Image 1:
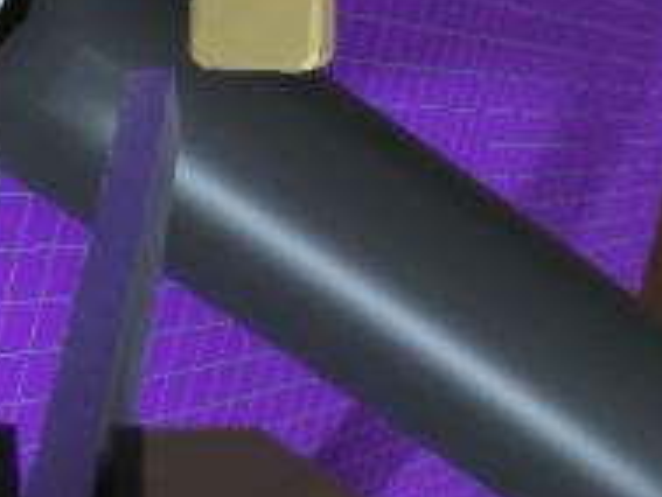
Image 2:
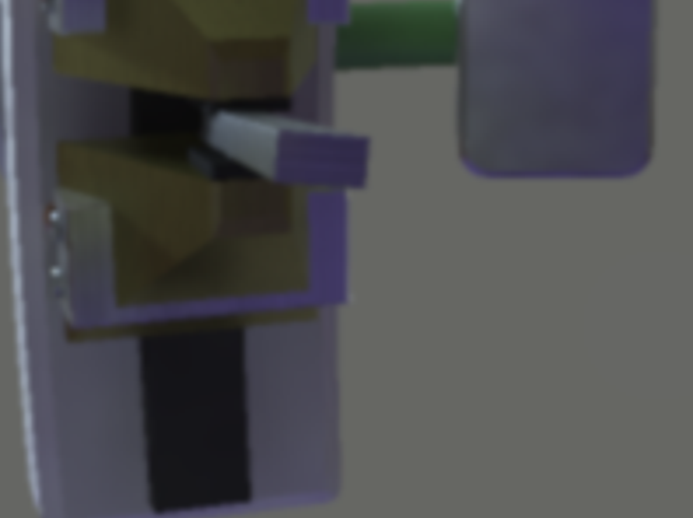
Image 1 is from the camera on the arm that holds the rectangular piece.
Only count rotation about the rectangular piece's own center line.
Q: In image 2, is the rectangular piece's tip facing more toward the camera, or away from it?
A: Toward

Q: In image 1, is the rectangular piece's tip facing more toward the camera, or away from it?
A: Away
